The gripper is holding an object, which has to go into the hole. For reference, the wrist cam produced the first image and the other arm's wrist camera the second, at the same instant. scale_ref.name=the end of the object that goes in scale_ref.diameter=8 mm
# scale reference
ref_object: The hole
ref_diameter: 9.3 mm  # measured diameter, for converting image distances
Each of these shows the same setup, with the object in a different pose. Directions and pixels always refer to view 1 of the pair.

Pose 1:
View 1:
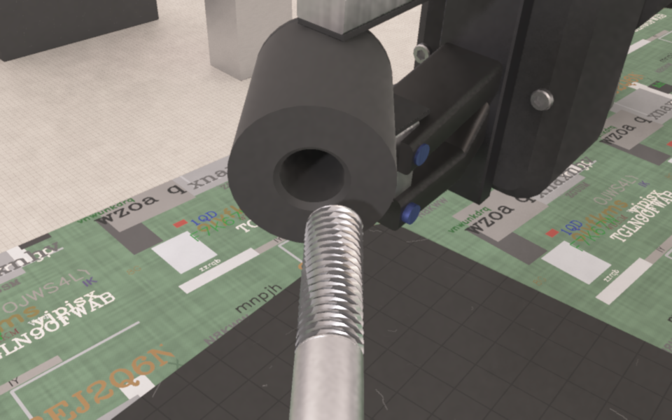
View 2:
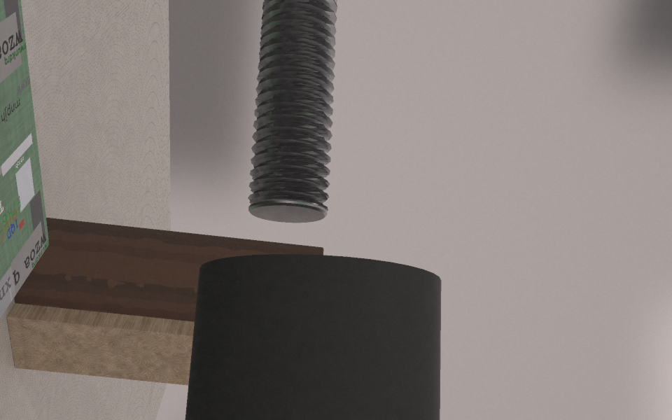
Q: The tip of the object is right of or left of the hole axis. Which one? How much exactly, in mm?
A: 3.7 mm right
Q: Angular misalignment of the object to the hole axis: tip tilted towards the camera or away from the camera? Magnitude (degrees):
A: 0°
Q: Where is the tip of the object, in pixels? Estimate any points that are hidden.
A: (334, 225)
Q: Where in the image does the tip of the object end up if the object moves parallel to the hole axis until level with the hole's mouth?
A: (335, 201)

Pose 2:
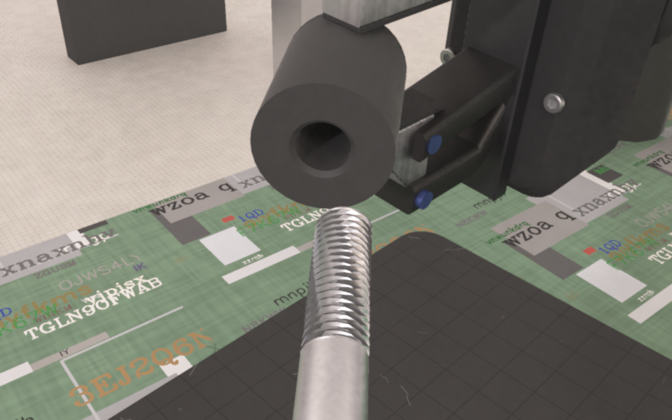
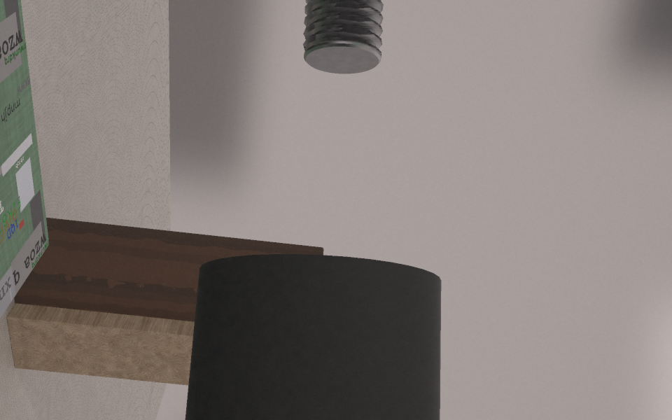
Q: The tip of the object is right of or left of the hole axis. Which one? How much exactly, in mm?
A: 6.0 mm right
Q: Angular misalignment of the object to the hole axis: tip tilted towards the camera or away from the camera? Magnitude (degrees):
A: 0°
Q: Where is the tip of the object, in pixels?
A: (343, 227)
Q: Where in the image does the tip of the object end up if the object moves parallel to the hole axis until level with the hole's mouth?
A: (360, 148)

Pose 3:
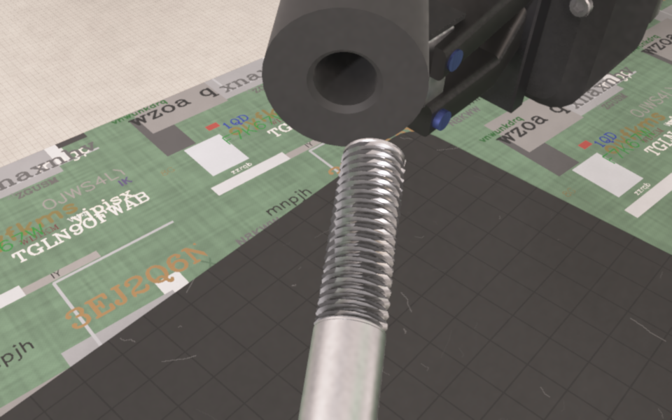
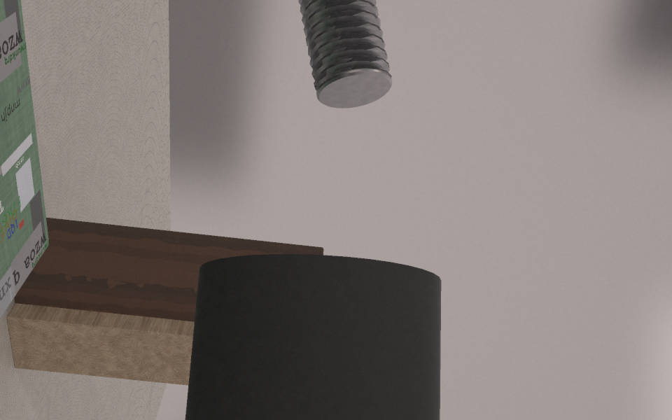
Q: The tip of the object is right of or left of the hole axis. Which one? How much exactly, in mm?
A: 4.9 mm right
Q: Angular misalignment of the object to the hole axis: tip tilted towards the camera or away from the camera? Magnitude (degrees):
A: 12° towards
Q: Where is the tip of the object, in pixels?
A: (374, 156)
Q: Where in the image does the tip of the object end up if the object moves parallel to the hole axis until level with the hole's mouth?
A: (380, 71)

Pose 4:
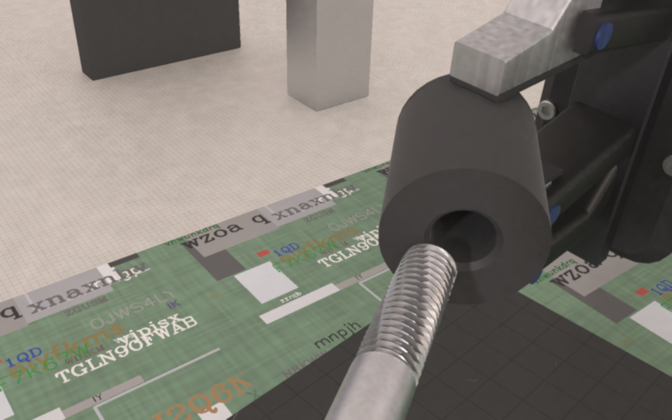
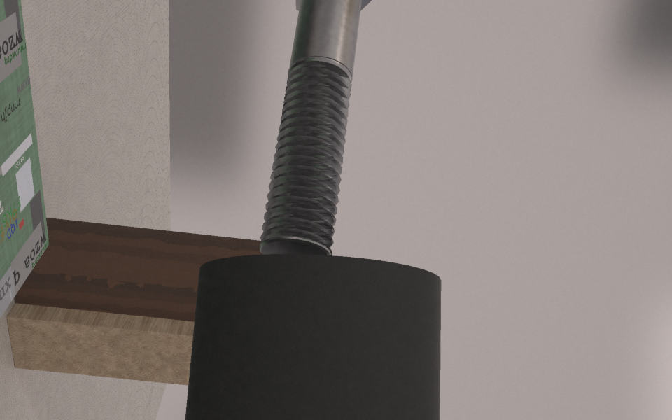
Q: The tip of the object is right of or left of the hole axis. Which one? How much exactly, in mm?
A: 4.5 mm left
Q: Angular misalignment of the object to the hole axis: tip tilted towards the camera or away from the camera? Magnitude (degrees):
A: 5° away
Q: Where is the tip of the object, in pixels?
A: (429, 266)
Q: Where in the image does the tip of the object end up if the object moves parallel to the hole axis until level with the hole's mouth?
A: (430, 252)
